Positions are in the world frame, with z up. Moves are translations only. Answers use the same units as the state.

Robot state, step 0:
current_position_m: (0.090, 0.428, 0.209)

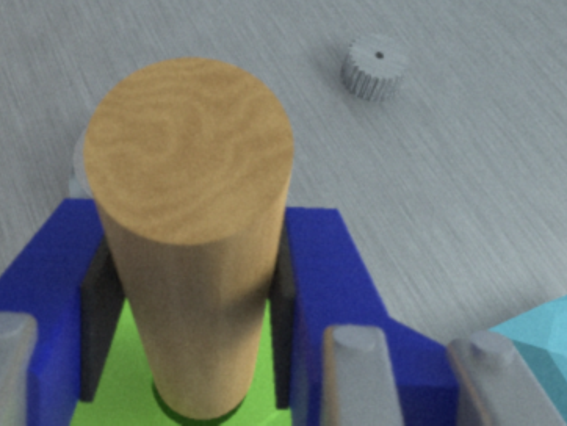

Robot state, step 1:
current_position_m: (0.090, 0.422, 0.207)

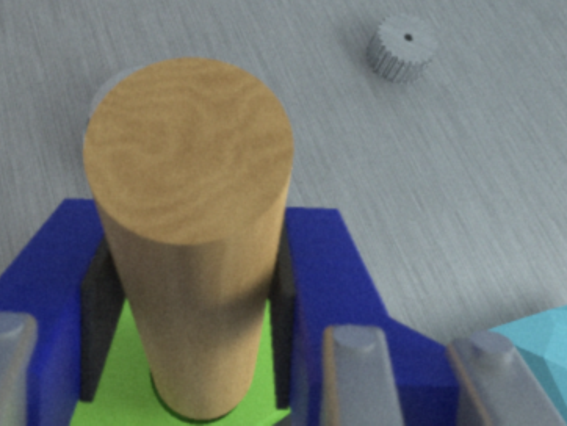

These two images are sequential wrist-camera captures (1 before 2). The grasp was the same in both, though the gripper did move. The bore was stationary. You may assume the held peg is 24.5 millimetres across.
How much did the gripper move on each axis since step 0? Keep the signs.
(0.000, -0.006, -0.002)
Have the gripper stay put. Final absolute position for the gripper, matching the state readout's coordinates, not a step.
(0.090, 0.422, 0.207)
